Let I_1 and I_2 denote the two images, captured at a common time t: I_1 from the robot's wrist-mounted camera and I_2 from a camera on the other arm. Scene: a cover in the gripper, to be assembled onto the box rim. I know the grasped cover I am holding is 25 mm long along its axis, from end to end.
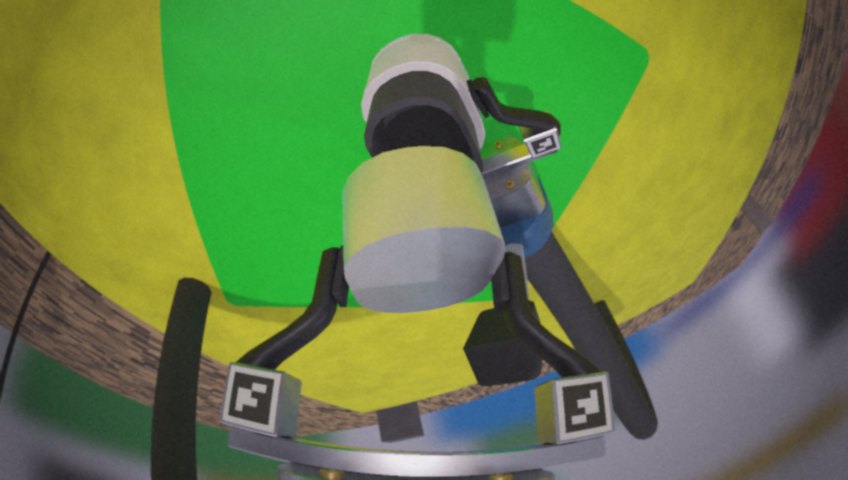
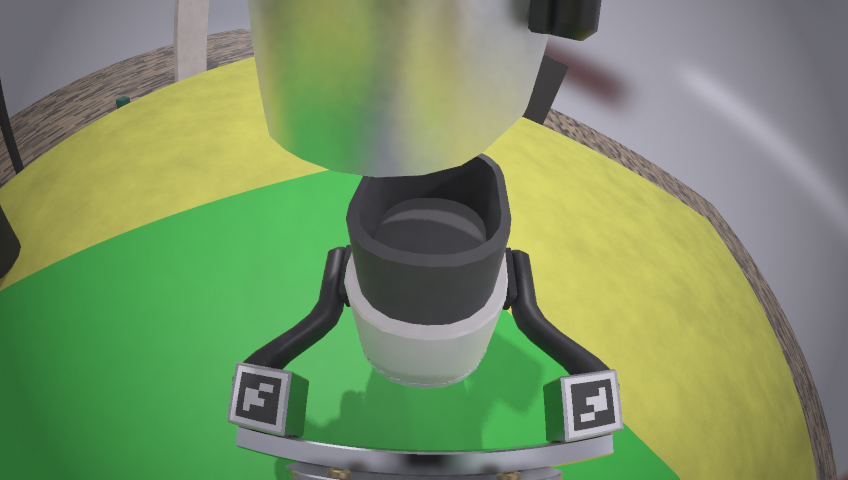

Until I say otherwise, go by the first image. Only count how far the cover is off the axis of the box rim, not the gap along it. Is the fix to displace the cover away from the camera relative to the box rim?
No
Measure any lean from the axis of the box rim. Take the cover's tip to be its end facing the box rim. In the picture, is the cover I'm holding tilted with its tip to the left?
Yes
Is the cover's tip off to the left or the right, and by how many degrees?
The left, 8°
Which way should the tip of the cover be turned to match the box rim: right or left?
Right
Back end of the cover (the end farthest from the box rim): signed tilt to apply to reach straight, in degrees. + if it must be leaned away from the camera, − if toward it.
-4°
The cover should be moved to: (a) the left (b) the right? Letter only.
b
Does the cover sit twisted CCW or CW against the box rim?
It sits twisted 28° CW.
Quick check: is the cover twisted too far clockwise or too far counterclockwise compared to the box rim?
clockwise
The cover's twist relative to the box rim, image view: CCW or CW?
CW
